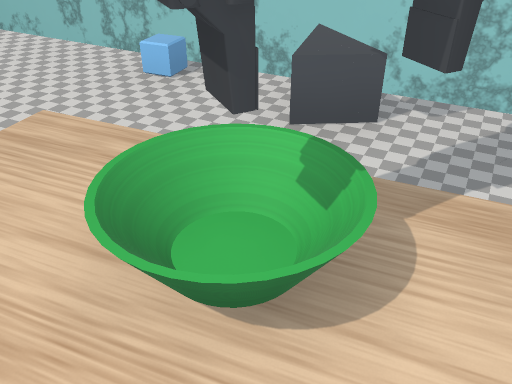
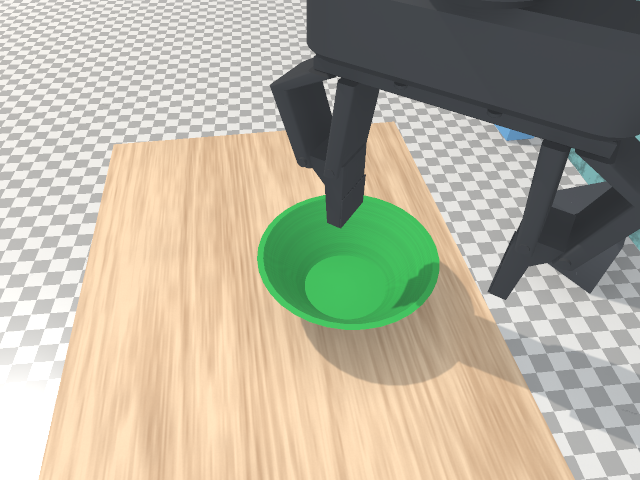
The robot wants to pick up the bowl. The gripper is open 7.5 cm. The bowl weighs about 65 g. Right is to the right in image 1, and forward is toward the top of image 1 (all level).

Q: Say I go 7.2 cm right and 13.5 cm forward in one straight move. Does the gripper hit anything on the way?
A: No
